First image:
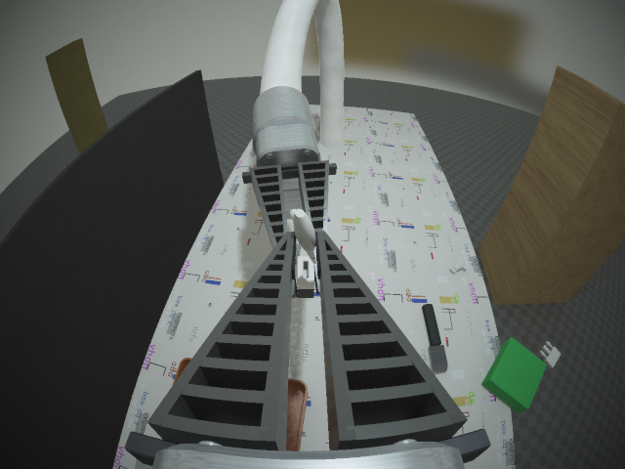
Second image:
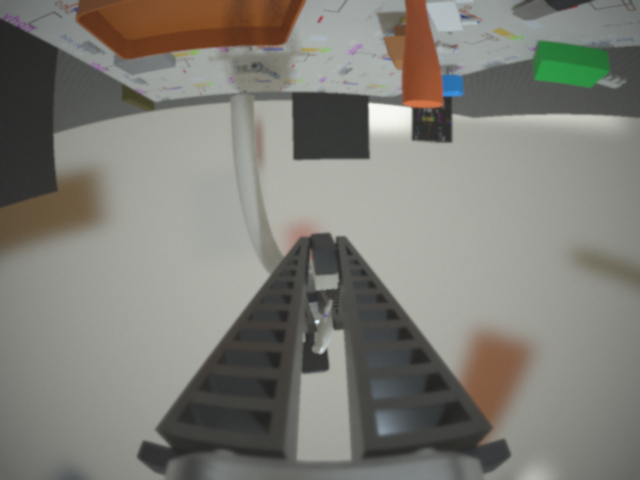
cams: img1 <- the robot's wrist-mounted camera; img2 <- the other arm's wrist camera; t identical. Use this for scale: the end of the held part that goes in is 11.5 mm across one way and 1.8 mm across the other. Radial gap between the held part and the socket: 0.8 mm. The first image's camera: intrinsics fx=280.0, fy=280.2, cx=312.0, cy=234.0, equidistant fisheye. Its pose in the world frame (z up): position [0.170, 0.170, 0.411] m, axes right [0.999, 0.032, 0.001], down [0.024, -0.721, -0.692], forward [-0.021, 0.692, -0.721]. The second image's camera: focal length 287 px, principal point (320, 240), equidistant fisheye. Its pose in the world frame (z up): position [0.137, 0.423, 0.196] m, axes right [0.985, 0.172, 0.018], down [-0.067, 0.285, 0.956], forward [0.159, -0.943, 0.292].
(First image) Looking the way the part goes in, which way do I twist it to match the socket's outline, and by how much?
Clockwise, 25°
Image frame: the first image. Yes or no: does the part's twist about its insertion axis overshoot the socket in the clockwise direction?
No
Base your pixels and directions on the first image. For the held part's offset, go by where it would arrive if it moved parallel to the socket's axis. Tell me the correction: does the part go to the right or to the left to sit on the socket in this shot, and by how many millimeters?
To the left, 3.4 millimeters
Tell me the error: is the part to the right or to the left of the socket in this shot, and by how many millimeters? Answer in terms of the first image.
To the right, 3.4 millimeters
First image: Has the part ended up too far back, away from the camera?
No
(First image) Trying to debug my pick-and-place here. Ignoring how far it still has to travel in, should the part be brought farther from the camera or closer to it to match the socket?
Farther
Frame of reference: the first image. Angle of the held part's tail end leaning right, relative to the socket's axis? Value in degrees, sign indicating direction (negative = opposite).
-10
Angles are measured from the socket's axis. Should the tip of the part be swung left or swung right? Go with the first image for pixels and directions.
It should be swung left.
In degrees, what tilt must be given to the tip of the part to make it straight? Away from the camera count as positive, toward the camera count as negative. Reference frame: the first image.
+7°
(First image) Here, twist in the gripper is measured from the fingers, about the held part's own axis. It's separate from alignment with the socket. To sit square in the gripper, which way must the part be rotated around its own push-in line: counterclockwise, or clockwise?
It must be rotated clockwise, by 24 degrees.
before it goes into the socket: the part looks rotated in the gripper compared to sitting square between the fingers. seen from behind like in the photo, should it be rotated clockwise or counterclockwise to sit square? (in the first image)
clockwise
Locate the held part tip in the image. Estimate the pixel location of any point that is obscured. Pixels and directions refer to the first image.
(311, 257)
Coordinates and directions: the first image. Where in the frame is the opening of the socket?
(305, 269)
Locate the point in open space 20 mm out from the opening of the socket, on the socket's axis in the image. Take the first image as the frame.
(305, 252)
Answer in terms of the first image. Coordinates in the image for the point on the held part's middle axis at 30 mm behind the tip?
(301, 221)
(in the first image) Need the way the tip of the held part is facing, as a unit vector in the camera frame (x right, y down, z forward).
[0.16, 0.69, 0.71]
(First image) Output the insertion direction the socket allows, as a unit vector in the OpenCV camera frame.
[-0.02, 0.61, 0.79]
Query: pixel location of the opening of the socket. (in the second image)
(323, 279)
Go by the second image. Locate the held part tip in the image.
(329, 303)
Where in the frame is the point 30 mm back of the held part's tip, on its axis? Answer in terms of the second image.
(321, 343)
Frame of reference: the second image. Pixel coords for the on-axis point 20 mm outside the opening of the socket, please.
(324, 308)
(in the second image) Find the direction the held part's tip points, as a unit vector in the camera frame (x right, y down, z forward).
[0.14, -0.96, -0.26]
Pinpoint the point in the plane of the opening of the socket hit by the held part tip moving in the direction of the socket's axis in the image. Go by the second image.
(328, 275)
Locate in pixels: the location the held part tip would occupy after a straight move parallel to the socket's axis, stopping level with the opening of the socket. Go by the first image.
(310, 273)
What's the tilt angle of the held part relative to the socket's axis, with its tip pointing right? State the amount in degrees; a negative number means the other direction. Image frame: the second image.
9
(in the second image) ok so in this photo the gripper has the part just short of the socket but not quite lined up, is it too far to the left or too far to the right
too far to the right
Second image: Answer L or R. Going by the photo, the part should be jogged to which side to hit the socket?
L
